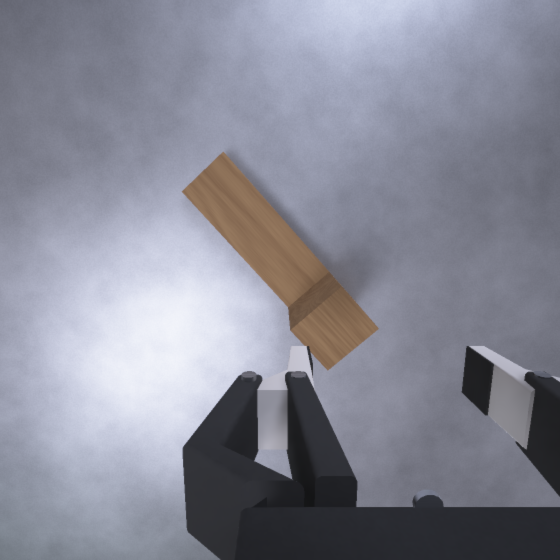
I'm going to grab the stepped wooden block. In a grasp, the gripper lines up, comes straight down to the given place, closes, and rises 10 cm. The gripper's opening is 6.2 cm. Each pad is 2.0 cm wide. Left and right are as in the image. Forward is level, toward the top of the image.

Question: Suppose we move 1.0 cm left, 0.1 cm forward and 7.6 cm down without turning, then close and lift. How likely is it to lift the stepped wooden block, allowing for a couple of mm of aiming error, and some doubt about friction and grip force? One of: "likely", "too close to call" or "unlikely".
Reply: likely

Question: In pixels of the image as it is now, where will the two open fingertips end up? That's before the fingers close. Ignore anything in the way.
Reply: (281, 314) and (383, 314)

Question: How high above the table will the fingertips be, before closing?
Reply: 2.5 cm
